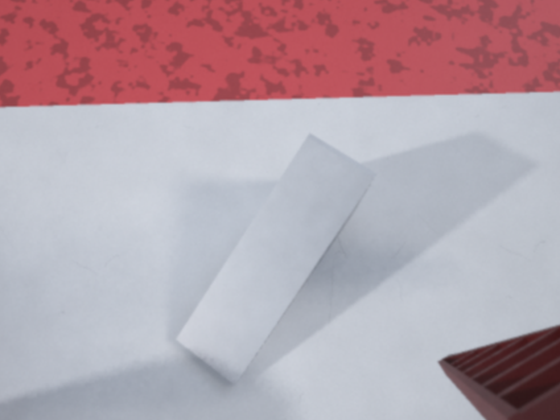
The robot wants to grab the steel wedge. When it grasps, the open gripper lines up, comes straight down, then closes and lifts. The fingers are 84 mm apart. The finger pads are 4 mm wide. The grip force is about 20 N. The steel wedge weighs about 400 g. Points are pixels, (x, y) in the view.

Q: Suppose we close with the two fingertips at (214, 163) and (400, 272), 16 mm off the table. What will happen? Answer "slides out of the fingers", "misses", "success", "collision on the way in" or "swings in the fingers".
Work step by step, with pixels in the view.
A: Way in: clear.
The fingers overlap it by 17 mm from their tips.
Width at the pads: 27 mm
Once gripped, the pads press on it head-on.
Weight: about 400 g
Center of mass: (289, 241), 12 mm horizontally from the middle of where it's gripped
The pads can hold that.
Answer: success
